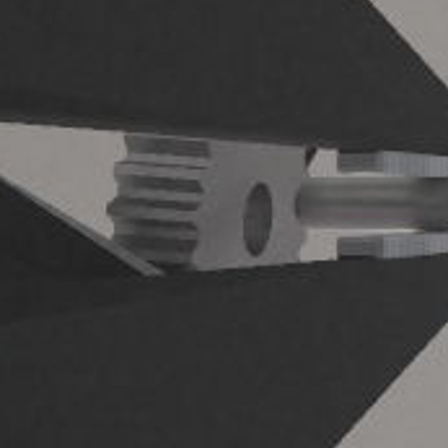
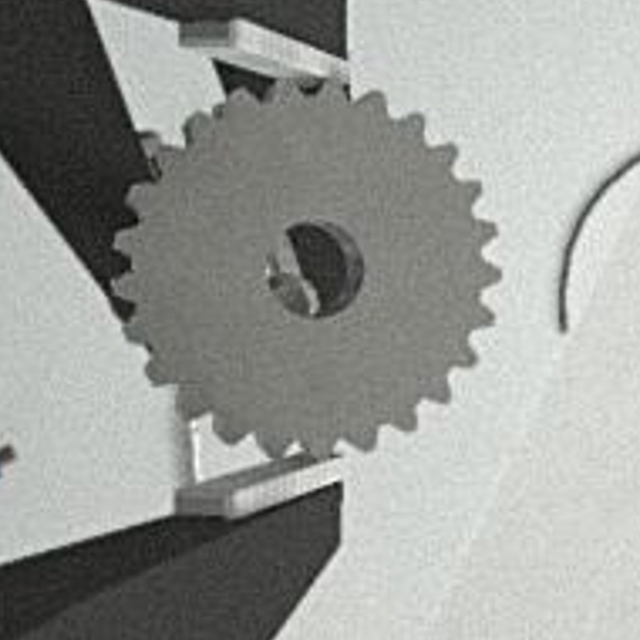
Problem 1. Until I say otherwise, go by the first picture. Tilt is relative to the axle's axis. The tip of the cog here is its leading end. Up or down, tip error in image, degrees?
Down 5°

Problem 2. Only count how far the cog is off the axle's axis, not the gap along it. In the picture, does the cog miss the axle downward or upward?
It misses downward in the picture.

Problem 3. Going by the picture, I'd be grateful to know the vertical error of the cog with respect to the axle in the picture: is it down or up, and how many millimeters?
Down, 1.6 mm

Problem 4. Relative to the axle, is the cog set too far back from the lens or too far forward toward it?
Too far forward toward the lens, 2.9 mm.

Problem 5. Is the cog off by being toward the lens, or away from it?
Toward the lens, 2.9 mm.

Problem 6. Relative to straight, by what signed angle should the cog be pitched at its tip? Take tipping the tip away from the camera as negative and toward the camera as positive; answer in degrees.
+2°

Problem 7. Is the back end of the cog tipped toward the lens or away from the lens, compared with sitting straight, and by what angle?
Toward the lens, 2°
